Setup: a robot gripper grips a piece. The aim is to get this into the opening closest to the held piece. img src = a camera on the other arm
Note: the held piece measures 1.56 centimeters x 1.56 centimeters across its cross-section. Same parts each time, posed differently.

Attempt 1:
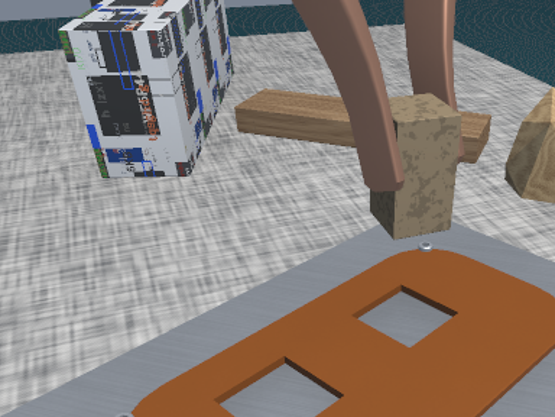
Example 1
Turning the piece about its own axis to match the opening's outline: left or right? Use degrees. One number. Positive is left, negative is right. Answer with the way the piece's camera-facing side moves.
-25
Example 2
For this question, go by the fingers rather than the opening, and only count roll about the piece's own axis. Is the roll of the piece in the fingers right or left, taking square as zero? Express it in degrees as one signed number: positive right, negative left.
-25
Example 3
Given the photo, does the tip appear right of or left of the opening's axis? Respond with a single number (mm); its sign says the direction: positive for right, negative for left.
+0.3
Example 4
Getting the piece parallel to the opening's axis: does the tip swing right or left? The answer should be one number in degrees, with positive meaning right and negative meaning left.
+1
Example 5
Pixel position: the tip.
[409, 221]
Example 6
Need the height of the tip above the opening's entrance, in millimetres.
29.0

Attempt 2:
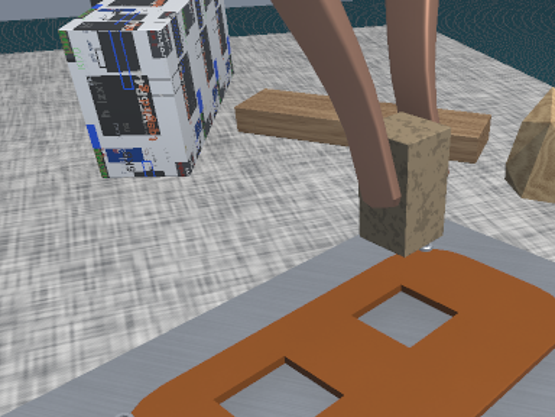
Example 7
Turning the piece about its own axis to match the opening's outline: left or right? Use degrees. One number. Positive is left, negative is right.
0
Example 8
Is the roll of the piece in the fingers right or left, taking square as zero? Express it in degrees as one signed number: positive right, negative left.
0
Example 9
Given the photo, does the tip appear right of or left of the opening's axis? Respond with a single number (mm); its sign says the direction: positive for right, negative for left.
-1.6
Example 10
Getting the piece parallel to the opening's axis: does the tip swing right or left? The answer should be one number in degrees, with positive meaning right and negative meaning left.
0
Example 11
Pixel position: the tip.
[401, 236]
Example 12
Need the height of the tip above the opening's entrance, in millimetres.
23.9

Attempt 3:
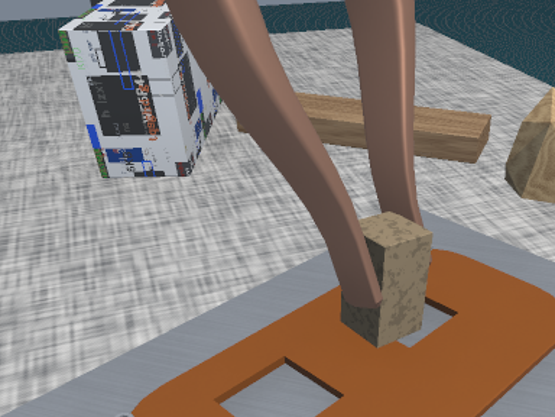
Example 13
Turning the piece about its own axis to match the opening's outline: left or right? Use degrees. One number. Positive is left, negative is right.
-7
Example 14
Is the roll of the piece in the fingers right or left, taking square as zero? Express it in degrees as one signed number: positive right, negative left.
-12
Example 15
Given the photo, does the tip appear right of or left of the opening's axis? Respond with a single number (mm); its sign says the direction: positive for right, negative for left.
-6.8
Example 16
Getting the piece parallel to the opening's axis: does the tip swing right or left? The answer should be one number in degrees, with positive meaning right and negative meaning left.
+4
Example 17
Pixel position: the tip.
[380, 326]
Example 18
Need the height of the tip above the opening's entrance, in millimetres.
2.4

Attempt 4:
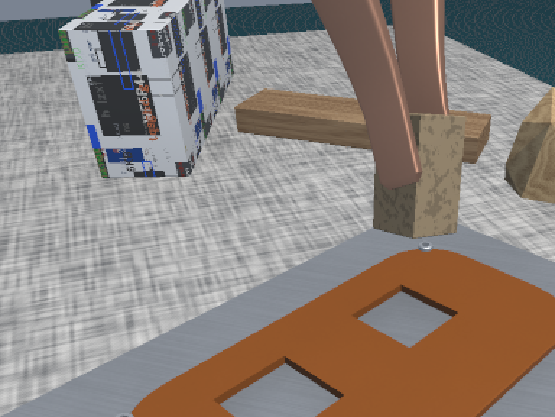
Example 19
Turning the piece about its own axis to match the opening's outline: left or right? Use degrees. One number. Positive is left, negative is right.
-8
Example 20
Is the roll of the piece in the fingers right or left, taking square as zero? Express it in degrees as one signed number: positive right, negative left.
-18
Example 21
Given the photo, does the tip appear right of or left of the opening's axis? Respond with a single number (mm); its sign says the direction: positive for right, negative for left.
+1.8
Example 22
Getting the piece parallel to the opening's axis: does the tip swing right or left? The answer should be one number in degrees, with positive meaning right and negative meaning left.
+1
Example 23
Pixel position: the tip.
[414, 230]
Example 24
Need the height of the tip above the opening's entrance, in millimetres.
25.2

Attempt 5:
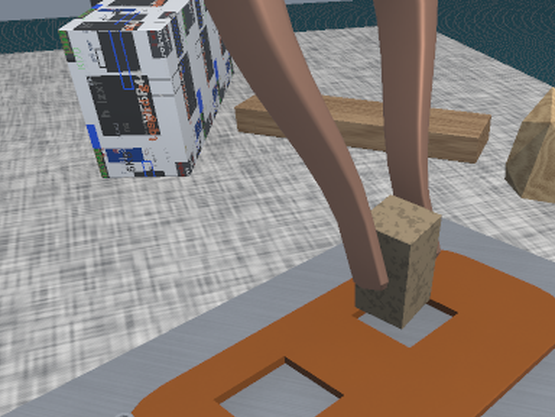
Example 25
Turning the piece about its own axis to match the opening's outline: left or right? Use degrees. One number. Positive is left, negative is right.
+10
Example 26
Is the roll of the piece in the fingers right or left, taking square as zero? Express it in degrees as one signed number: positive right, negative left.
+11
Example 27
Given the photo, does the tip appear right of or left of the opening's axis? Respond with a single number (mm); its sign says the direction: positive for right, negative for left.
-3.6
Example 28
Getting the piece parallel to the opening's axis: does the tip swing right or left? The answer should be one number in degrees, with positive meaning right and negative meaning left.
+3
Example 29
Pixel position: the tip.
[392, 303]
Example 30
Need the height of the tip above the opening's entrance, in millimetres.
2.9

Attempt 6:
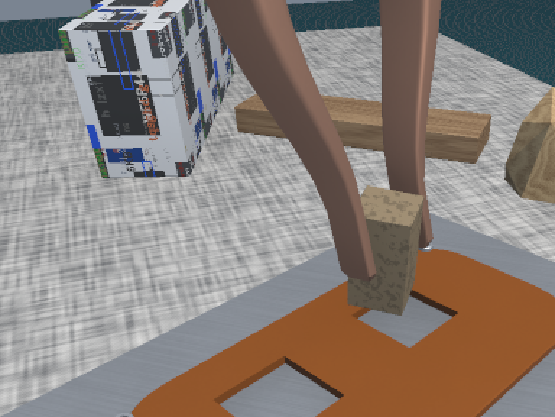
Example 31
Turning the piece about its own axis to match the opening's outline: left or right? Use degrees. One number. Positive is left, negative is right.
+27
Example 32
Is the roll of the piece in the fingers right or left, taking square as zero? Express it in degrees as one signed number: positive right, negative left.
+27
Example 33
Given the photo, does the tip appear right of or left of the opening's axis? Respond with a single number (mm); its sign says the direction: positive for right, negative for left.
-6.8
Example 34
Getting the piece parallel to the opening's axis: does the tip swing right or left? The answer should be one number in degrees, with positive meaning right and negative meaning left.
+3
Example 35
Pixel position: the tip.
[381, 294]
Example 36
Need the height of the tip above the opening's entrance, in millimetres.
4.5

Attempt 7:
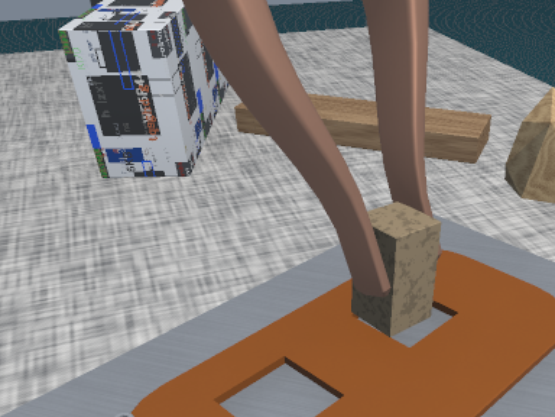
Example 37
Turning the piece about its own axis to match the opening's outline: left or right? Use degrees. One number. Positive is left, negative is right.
-5
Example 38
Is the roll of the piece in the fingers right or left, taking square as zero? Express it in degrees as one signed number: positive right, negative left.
-5
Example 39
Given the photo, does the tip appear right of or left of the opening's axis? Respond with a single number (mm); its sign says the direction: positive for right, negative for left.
-3.9
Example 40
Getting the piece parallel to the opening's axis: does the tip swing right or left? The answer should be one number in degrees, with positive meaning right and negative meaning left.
+2
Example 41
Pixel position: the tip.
[391, 315]
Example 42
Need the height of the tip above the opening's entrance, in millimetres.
3.0

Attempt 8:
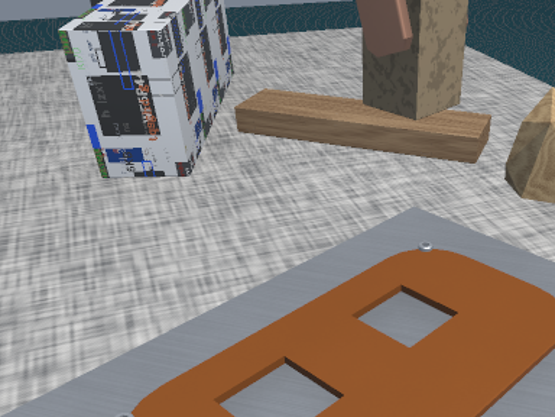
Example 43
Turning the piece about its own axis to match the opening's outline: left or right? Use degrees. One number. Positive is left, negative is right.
0
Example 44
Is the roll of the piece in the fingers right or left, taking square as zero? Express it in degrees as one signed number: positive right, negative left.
0
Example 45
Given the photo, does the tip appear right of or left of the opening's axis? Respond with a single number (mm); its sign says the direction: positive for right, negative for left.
0.0
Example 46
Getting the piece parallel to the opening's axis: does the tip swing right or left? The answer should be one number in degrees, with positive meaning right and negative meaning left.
0
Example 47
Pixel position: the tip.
[411, 104]
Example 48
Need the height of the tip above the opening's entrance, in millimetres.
58.1
